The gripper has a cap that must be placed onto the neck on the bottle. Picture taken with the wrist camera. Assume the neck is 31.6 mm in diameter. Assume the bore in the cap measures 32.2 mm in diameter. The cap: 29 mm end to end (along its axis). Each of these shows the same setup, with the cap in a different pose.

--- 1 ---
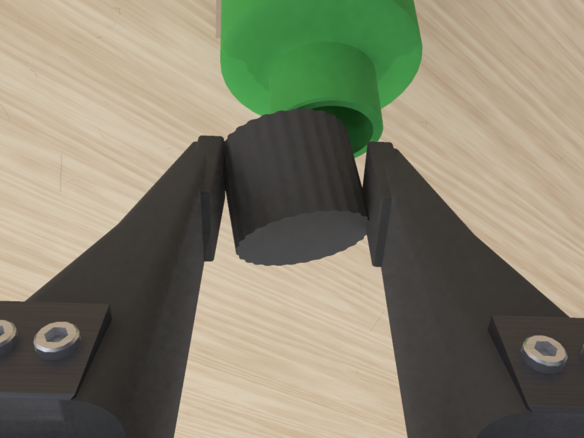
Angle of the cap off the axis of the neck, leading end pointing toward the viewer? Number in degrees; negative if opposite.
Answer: 6
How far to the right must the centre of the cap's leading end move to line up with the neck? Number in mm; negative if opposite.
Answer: 12.3
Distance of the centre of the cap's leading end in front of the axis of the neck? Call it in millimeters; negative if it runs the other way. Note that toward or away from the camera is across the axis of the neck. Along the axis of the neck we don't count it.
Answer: 0.8
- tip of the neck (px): (327, 134)
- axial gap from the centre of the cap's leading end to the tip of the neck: 3.3 mm

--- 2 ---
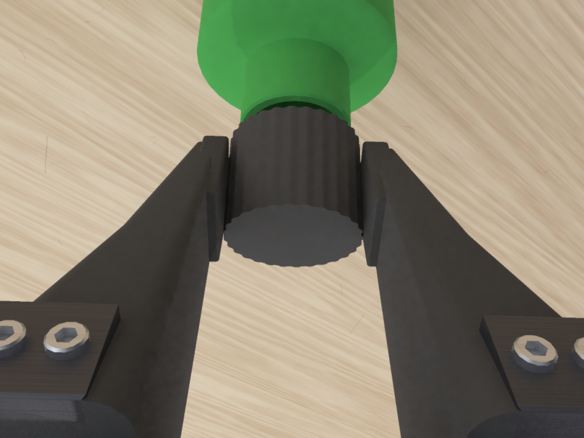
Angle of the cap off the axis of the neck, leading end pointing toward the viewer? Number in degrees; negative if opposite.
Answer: 0
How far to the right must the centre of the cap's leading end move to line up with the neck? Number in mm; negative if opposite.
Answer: 0.0
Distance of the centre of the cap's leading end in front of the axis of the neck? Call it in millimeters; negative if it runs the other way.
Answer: 0.0
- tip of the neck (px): (295, 130)
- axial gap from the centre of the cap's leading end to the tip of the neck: 5.7 mm

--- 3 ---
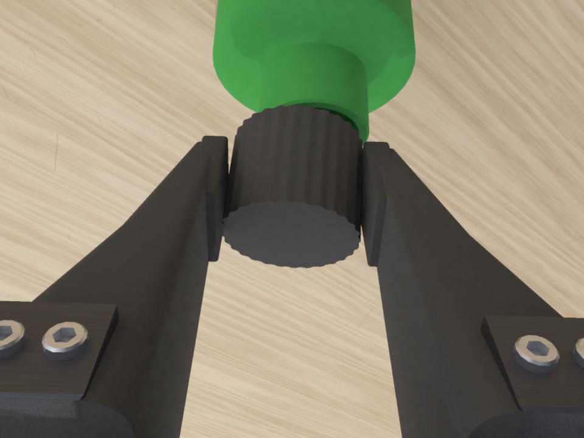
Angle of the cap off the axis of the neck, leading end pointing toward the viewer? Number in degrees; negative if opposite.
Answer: -3
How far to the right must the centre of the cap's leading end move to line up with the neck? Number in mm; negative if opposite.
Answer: 4.0
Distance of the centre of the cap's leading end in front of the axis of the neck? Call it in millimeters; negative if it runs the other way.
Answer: -0.6
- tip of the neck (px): (313, 135)
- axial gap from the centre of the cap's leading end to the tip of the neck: 3.6 mm

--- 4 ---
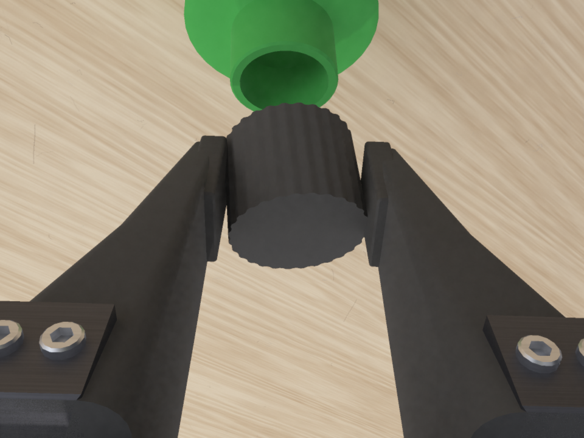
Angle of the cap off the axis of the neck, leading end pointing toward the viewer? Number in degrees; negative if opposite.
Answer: -3
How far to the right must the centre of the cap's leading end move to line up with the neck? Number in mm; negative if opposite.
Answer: -0.4
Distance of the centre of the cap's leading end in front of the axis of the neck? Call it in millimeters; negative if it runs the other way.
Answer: -4.5
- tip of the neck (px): (284, 83)
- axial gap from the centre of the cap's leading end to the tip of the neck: 20.0 mm

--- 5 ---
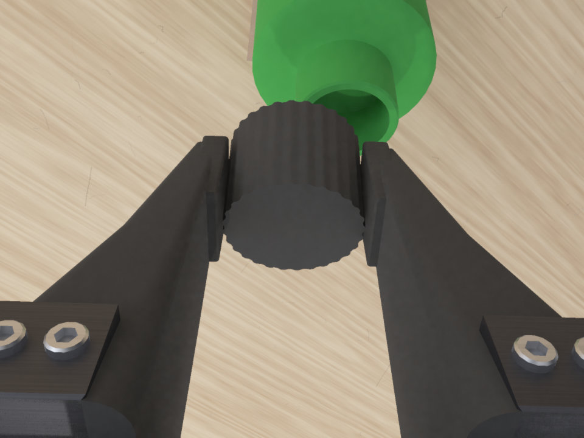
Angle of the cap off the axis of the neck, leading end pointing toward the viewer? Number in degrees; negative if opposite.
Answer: 0
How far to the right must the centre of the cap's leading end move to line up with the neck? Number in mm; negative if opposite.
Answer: 15.4
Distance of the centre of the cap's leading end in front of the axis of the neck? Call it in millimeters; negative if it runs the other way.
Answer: 5.7
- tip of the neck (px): (346, 122)
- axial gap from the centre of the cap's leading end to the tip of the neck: 16.5 mm

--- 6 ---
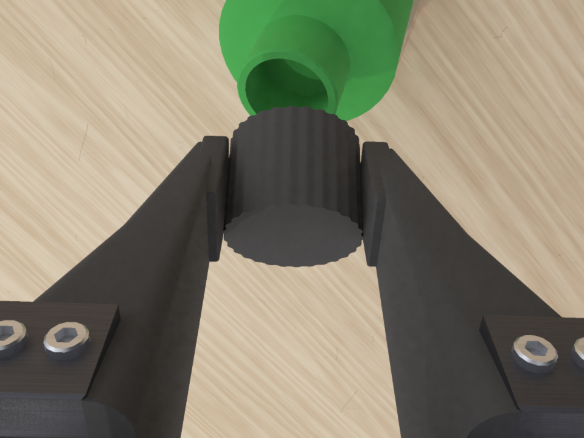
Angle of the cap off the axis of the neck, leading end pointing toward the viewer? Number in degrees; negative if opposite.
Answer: 10
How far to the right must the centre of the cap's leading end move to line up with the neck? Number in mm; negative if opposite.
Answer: -8.0
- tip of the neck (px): (286, 96)
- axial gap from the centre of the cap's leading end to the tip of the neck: 20.1 mm

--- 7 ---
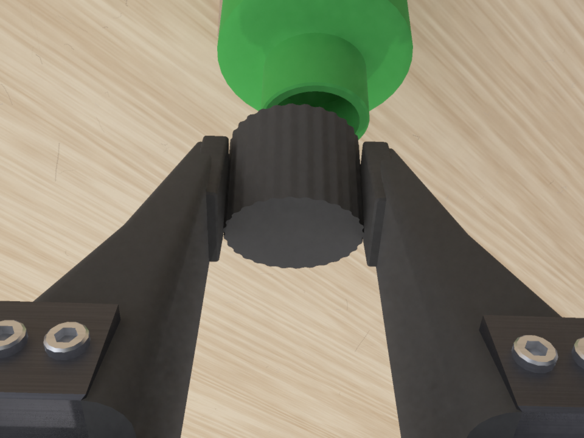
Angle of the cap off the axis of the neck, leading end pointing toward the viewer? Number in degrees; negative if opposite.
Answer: 0
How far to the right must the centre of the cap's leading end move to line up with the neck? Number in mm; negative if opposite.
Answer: 5.7
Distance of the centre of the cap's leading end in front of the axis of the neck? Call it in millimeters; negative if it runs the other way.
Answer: 0.5
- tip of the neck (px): (314, 122)
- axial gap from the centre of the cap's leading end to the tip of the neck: 9.6 mm

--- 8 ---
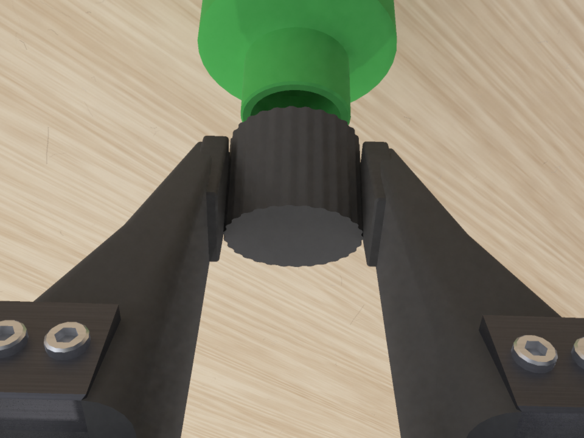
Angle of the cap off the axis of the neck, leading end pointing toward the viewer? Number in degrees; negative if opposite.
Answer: 0
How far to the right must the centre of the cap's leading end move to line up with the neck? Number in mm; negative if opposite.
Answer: 0.0
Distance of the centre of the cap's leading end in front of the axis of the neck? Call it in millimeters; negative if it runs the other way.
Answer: -0.3
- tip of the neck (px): (295, 119)
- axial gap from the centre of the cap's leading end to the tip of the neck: 9.2 mm
